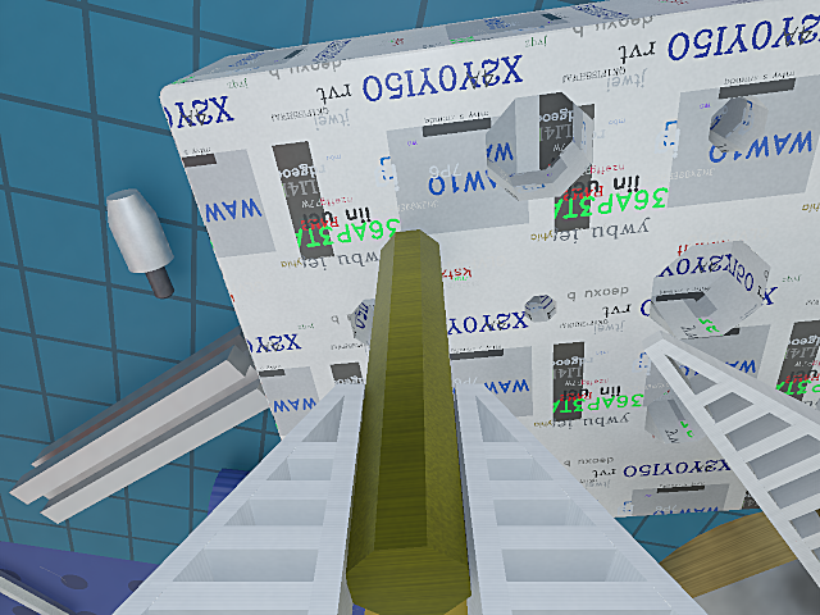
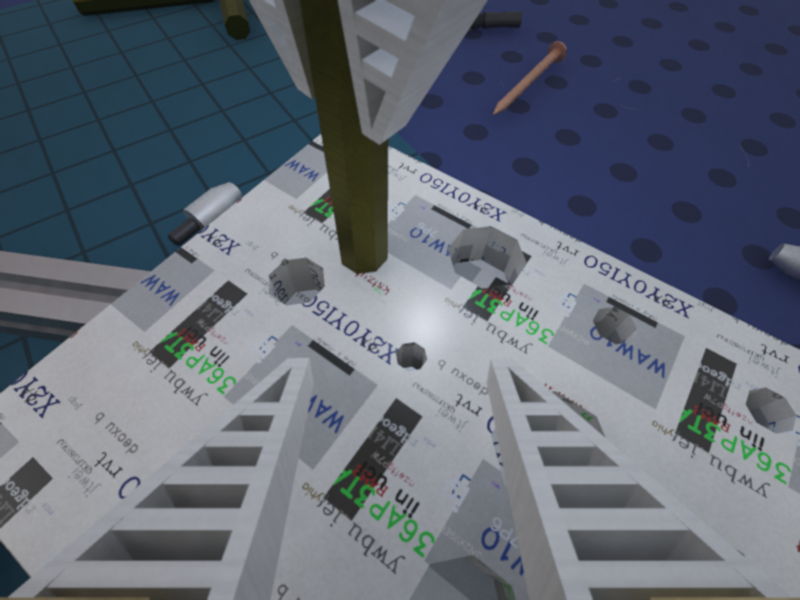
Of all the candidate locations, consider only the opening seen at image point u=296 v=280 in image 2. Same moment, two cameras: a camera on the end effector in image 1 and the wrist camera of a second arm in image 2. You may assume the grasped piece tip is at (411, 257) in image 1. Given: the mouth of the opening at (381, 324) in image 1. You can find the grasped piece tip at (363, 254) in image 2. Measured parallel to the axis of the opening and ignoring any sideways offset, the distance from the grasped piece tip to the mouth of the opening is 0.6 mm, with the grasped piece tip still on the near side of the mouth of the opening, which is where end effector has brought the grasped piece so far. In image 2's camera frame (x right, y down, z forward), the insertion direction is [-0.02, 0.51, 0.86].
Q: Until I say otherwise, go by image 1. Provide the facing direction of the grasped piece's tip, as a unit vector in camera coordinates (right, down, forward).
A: [0.01, -0.53, 0.85]

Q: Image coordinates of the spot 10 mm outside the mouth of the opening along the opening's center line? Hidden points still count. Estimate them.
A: (378, 350)

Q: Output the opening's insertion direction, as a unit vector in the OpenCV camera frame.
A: [0.03, -0.53, 0.85]

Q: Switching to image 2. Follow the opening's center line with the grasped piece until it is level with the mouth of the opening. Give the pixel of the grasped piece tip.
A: (363, 255)

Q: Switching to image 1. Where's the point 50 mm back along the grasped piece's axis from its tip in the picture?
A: (410, 422)

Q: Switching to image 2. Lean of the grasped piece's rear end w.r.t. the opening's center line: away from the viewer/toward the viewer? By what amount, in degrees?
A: toward, 1 degree

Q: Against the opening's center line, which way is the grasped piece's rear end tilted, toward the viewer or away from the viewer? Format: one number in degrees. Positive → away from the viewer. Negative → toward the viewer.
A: -1

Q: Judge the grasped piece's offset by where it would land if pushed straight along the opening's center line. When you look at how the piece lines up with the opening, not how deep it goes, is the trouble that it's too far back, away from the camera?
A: Yes

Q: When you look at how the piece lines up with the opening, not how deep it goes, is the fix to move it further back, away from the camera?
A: No

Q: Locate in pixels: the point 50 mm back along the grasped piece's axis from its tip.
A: (350, 78)

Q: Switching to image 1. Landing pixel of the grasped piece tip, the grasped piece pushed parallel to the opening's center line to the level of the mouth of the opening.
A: (411, 256)

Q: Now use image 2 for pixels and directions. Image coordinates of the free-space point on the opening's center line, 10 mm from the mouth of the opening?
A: (288, 258)
